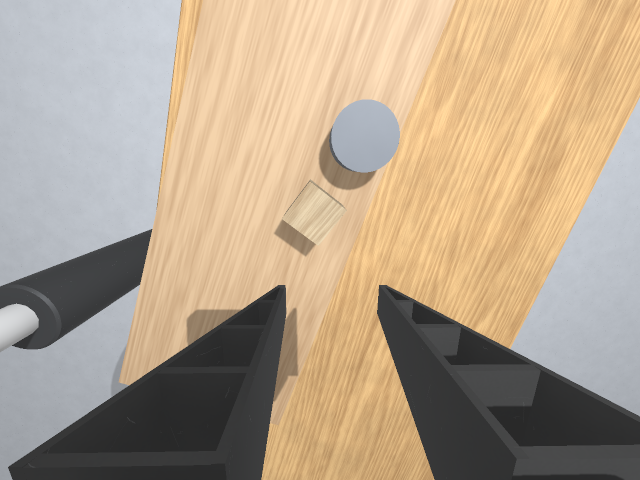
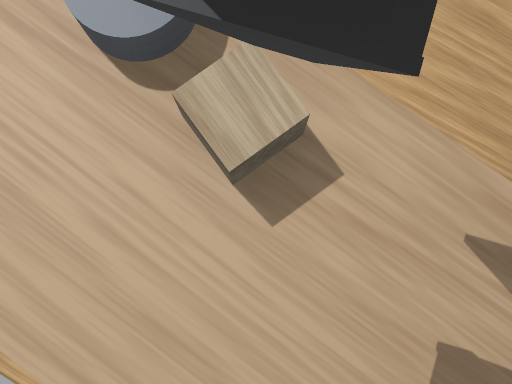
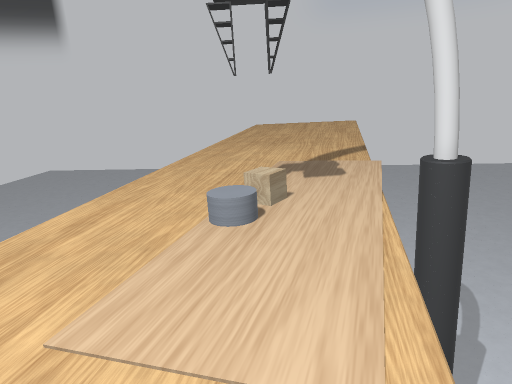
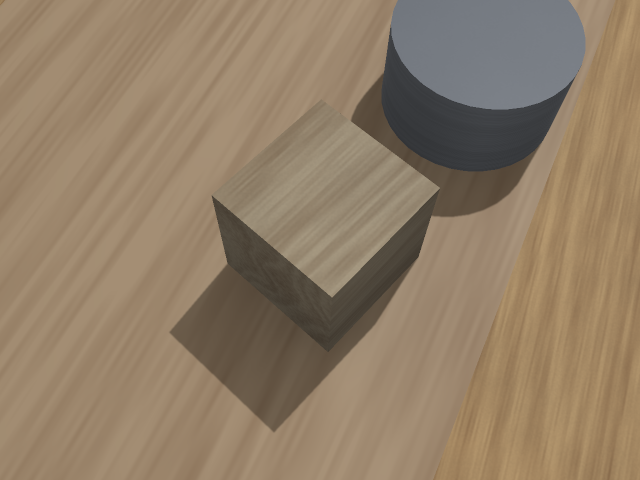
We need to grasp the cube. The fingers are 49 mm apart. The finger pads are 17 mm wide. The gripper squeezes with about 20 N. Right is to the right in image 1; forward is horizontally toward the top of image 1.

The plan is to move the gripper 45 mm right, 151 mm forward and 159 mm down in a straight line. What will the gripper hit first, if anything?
Nothing
